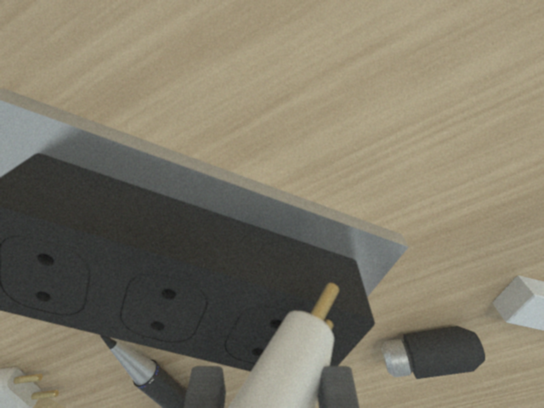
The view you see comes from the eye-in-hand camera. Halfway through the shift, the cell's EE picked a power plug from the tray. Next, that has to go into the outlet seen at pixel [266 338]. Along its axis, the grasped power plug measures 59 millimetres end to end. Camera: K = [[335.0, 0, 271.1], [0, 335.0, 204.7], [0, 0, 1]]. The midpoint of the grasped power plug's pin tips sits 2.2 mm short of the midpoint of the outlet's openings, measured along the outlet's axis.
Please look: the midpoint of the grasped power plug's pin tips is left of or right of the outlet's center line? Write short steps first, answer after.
Tip at (330, 305), outlet at (266, 338)
Gap along the axis ≈ 2.2 mm
Pushed straight in, it lands at (329, 300)
Its miss has a component of 65.1 px right
Scale that way ≈ 2.66 px/mm
Offset = 65.1 / 2.66 = 24.5 mm
=> Right
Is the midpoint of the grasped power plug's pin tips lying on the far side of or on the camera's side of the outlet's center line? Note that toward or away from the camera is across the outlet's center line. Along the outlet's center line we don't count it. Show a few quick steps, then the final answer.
Tip at (330, 305), outlet at (266, 338)
Gap along the axis ≈ 2.2 mm
Pushed straight in, it lands at (329, 300)
Its miss has a component of 34.6 px towards the camera
Scale that way ≈ 1.75 px/mm
Offset = 34.6 / 1.75 = 19.8 mm
=> Camera's side
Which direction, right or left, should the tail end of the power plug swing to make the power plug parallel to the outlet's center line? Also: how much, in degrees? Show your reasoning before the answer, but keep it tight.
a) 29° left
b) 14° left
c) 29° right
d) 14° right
Tip at (330, 305)
30 mm back along its center line: (292, 379)
If it were straight, that would be at (345, 391)
The difference has a component of 52.1 px left
At about 3.54 px/mm, that's 52.1 / 3.54 = 14.7 mm
Its tail end leans asin(14.7 / 30) = 29° that way, so its tip points right
=> c
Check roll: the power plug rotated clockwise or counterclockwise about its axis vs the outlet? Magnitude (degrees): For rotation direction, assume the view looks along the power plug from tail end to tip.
Counterclockwise, 22°
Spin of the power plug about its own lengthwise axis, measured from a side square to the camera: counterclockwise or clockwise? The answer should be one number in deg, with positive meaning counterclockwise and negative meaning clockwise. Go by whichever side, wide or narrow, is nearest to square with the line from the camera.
12
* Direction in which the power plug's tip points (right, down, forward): [0.50, -0.49, 0.71]
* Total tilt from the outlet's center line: 29°
